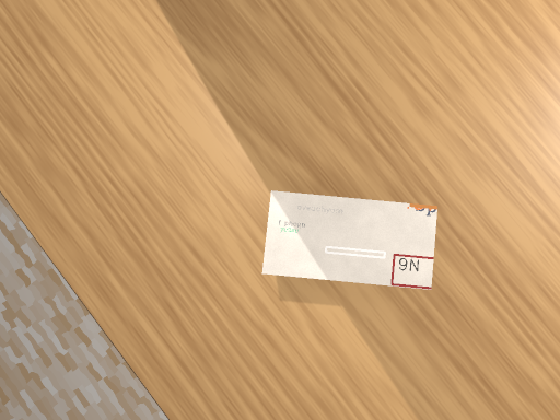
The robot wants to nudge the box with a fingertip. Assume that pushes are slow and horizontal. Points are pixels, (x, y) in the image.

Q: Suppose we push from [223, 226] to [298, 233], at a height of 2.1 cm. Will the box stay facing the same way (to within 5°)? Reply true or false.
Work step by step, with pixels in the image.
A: In the image, it goes mostly right.
The center of mass is at [350, 238].
The push's line passes through the center of mass.
Pushing right, through the center of mass, slides it with almost no turn.
Answer: true
